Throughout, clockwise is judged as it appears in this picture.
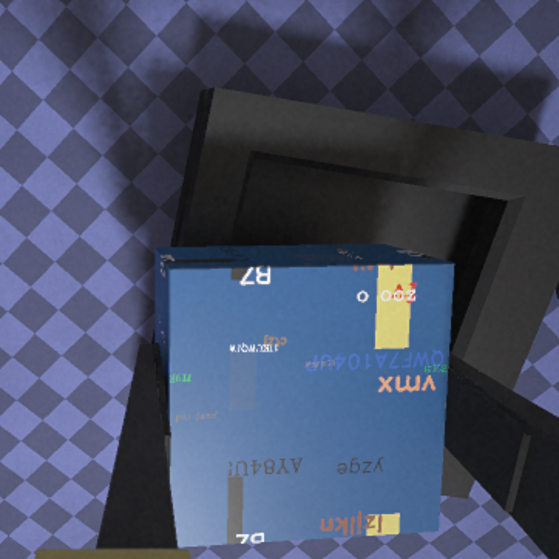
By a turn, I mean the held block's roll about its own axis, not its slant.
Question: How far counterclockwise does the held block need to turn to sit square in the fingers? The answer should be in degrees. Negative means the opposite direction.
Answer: 0
